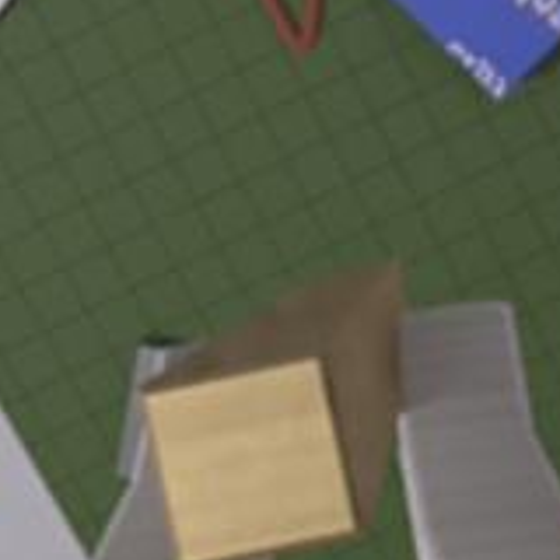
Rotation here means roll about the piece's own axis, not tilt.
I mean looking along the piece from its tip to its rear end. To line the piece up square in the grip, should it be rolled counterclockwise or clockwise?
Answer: Counterclockwise
